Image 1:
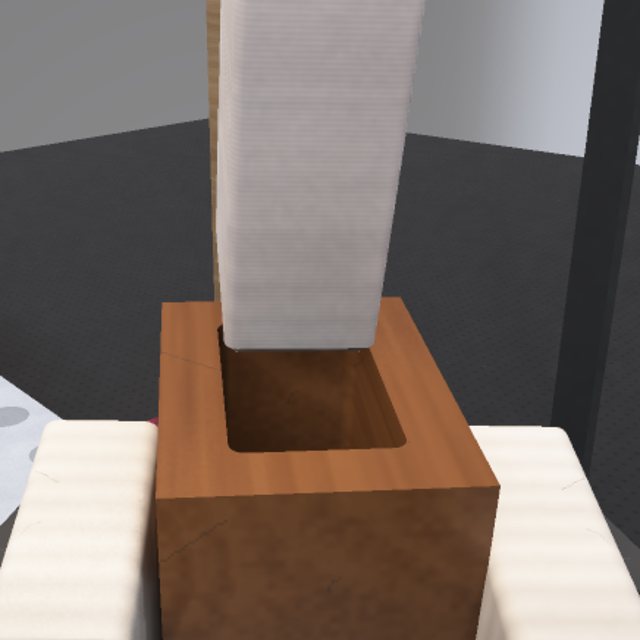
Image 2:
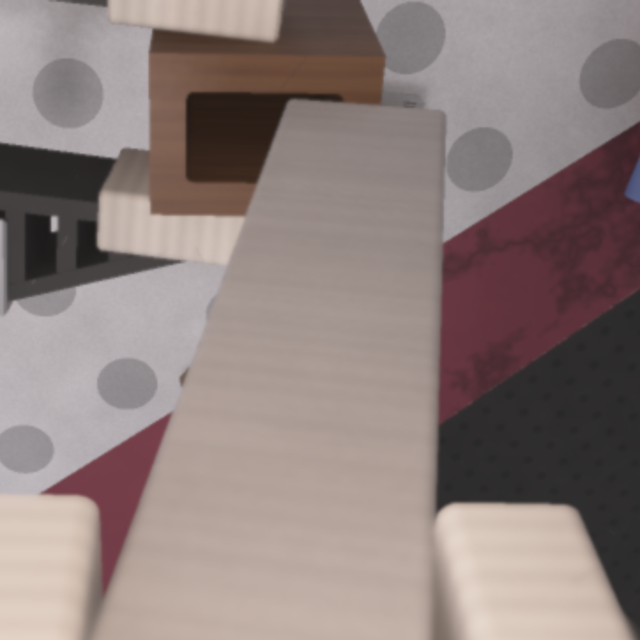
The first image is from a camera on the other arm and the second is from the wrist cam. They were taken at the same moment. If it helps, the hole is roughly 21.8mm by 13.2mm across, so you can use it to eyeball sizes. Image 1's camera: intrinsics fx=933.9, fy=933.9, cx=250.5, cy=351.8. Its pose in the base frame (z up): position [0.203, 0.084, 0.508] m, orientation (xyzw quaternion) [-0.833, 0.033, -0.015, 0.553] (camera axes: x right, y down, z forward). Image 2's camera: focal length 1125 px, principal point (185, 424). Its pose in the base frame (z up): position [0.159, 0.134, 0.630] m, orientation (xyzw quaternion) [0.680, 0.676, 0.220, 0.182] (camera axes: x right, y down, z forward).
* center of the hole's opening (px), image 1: (301, 378)
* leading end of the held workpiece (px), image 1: (287, 290)
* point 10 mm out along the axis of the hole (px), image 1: (305, 265)
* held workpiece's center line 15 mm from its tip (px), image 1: (299, 142)
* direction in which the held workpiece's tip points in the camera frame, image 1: [-0.04, 0.80, 0.60]
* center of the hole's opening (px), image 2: (263, 139)
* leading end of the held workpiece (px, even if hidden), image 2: (362, 147)
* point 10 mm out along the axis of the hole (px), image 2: (265, 164)
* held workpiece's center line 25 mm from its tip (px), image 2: (347, 222)
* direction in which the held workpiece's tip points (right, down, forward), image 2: [0.20, -0.56, 0.80]
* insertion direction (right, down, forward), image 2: [0.02, -0.55, 0.83]
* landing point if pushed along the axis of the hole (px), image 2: (360, 142)
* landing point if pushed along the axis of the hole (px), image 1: (287, 309)

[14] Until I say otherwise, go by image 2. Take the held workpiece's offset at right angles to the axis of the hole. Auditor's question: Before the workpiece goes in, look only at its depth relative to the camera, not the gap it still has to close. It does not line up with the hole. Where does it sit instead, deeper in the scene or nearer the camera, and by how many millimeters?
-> Deeper in the scene, 3.9 mm

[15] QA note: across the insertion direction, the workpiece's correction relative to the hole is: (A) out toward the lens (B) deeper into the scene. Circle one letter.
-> A

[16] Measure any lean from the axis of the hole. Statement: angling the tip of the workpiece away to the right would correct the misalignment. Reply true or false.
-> false

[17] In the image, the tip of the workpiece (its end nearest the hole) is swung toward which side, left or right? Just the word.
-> right

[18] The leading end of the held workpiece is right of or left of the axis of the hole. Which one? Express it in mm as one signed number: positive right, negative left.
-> +13.2

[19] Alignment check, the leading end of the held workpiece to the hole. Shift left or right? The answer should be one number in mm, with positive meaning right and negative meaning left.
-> -13.2

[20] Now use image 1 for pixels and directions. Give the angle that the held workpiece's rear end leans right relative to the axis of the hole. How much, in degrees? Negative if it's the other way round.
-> +3

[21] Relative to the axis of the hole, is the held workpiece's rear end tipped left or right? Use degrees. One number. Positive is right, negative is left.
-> +3

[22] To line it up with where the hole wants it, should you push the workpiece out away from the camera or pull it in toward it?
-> Pull in

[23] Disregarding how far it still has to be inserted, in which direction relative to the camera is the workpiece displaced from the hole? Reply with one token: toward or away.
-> away
